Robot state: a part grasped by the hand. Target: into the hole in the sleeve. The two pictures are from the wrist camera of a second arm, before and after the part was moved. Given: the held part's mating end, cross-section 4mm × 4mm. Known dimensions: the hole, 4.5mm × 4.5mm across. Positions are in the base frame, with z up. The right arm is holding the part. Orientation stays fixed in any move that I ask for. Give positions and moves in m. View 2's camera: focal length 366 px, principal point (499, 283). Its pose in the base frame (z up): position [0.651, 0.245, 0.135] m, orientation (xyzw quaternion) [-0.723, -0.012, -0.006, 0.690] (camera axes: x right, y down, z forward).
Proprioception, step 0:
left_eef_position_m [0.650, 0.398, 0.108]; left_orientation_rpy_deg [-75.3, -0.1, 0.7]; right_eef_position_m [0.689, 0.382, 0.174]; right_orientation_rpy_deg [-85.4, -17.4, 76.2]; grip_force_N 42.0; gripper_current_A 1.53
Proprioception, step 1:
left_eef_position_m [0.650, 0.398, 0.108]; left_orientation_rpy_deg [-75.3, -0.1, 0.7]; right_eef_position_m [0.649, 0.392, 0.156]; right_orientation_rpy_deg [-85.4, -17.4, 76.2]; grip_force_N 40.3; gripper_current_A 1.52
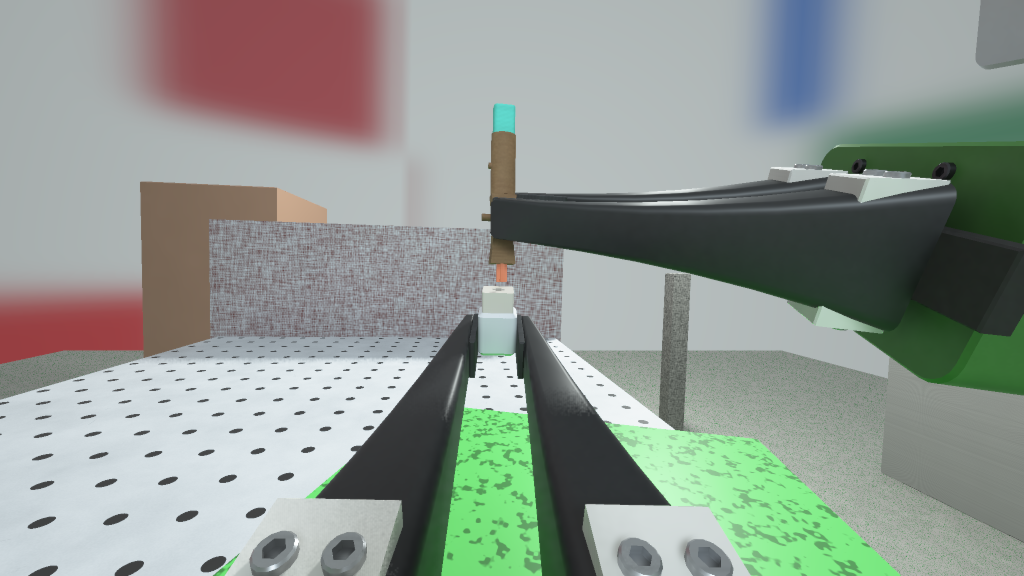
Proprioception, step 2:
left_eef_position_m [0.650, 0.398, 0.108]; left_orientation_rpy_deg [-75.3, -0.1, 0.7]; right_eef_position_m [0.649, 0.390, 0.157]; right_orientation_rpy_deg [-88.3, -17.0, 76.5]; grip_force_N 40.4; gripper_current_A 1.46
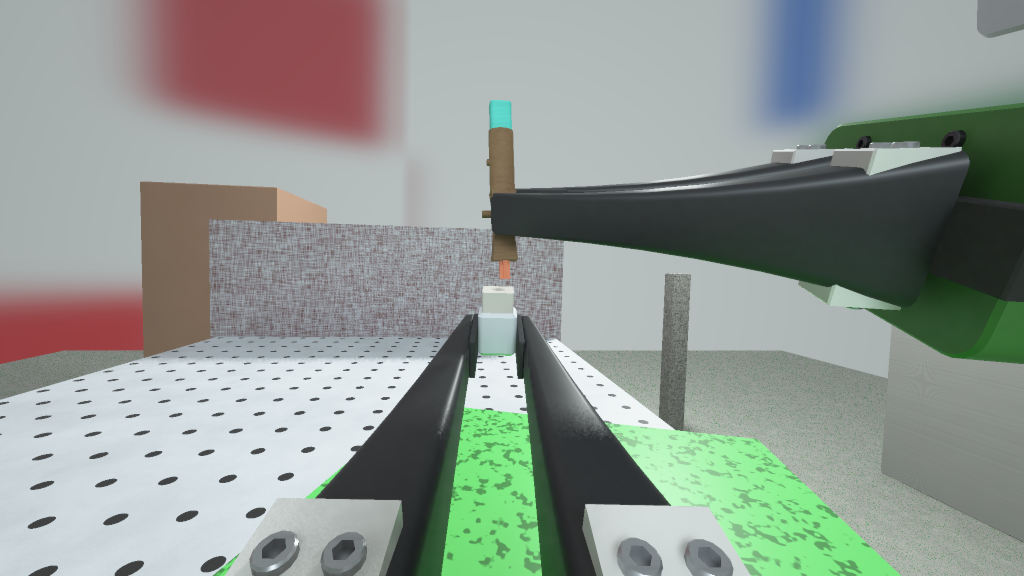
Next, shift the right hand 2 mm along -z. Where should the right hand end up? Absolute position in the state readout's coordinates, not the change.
[0.649, 0.390, 0.155]

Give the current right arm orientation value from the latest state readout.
[-88.3, -17.0, 76.5]

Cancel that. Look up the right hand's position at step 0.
[0.689, 0.382, 0.174]
